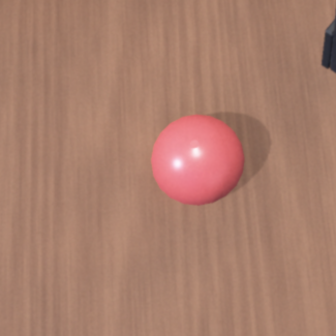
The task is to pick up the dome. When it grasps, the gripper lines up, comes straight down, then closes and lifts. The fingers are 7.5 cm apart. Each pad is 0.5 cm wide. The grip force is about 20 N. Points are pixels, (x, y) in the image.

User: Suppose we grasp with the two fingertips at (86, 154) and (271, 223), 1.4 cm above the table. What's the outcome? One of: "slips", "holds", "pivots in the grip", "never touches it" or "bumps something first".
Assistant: never touches it
